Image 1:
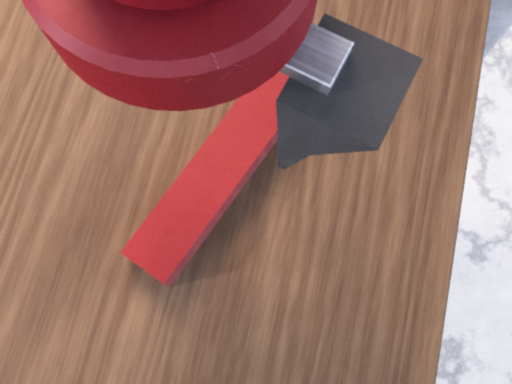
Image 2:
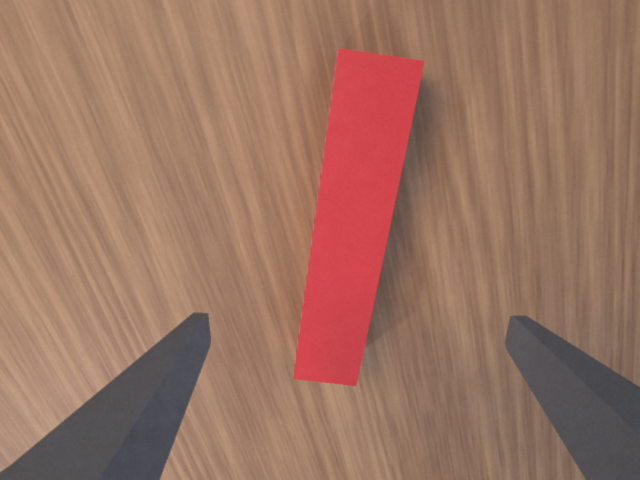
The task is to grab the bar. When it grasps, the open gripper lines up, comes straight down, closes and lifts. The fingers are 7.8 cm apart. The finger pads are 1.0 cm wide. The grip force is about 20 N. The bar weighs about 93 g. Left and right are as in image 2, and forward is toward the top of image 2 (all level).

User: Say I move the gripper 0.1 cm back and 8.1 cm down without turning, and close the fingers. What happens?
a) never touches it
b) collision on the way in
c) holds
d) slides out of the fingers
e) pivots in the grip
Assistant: c

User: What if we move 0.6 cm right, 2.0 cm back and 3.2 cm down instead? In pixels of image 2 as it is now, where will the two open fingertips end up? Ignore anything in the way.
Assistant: [255, 325] and [473, 327]
